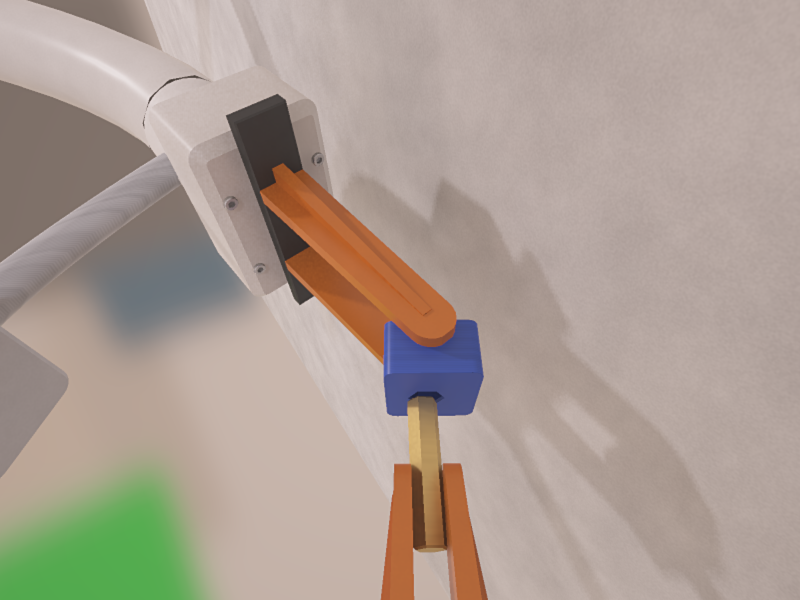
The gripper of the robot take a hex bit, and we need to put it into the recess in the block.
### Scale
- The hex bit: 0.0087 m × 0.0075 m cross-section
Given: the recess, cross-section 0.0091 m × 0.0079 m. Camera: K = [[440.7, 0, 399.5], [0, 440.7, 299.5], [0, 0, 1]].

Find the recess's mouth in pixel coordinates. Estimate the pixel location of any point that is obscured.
(426, 398)
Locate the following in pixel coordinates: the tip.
(422, 401)
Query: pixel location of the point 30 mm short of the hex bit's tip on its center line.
(428, 515)
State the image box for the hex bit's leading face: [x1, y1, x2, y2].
[409, 395, 434, 406]
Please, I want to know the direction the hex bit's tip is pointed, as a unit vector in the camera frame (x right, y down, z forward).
[-0.03, -0.80, 0.60]
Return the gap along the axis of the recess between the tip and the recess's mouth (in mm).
0.3 mm
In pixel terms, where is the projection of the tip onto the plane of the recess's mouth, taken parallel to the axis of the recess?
(421, 400)
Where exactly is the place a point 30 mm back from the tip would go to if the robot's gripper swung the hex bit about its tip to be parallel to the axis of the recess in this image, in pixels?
(426, 516)
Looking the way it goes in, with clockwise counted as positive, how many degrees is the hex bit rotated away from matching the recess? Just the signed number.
+13
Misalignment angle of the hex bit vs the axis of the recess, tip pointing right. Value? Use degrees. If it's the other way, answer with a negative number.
-1
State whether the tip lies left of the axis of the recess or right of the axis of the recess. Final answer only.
left
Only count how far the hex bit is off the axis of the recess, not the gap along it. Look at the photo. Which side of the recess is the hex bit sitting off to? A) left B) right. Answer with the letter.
A
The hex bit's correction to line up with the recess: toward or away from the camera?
Toward
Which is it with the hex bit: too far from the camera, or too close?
Too far from the camera, 1.4 mm.
